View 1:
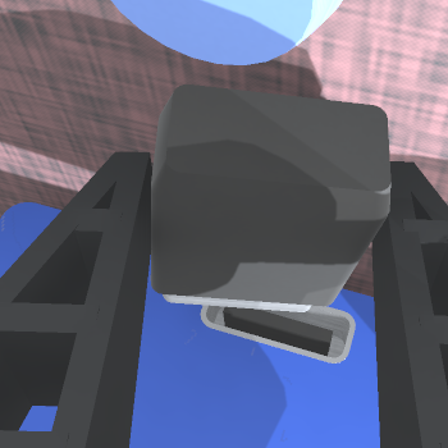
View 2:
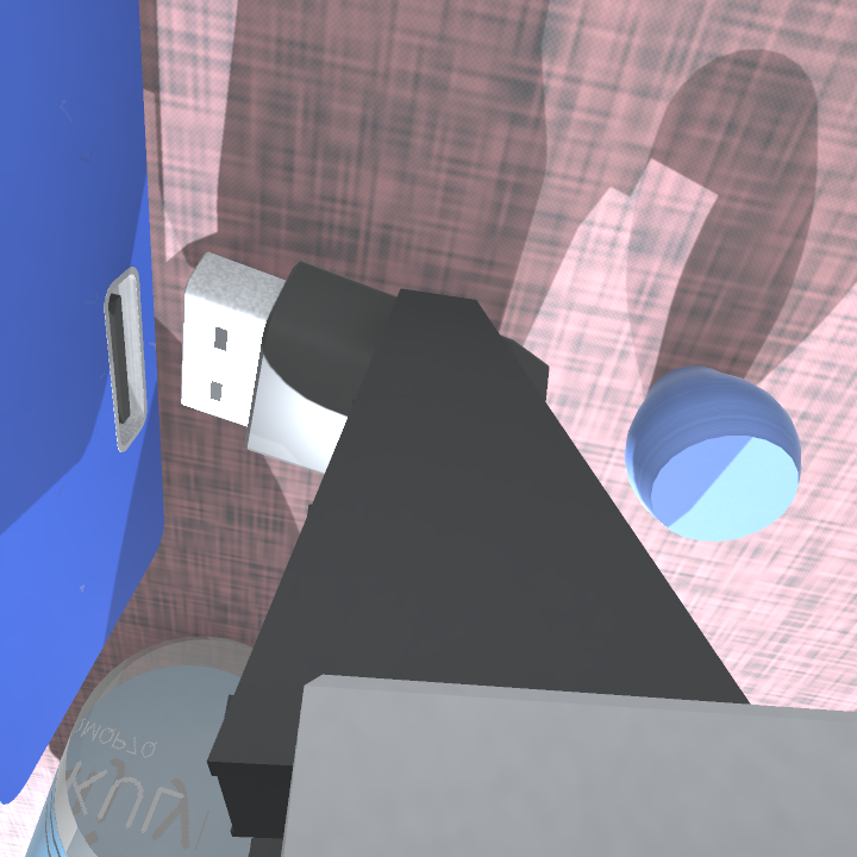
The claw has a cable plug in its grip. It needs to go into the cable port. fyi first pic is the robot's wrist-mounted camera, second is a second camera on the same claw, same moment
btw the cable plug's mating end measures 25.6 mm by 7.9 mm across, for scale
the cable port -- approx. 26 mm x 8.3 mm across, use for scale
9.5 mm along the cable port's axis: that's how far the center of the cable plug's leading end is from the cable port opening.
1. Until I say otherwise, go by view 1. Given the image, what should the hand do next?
Tilt the cable plug's back end 8° to the left and 3° away from the viewer, pivoting on its tip. Twist it 16° clockwise, as seen from its back end. Shift the cable plug 6.8 mm to the right and 2.6 mm toward the viewer. Then guide it straight in.
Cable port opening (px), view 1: x=277, y=319
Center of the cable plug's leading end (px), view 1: x=238, y=286
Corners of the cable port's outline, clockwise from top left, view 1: x=218, y=280, x=352, y=318, x=340, y=360, x=203, y=320
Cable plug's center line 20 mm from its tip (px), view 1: x=252, y=237
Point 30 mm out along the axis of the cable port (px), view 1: x=280, y=242
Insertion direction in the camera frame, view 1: [-0.02, 0.50, 0.87]
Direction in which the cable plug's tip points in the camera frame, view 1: [-0.16, 0.45, 0.88]
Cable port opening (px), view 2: x=127, y=364
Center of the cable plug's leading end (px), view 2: x=193, y=333
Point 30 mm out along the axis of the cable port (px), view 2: x=332, y=407
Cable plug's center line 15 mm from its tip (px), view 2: x=297, y=370
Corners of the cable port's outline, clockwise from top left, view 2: x=106, y=295, x=135, y=269, x=144, y=419, x=121, y=450
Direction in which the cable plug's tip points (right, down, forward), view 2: [-0.94, -0.33, -0.12]
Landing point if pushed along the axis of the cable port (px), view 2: x=124, y=318
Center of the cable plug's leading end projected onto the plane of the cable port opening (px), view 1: x=240, y=307
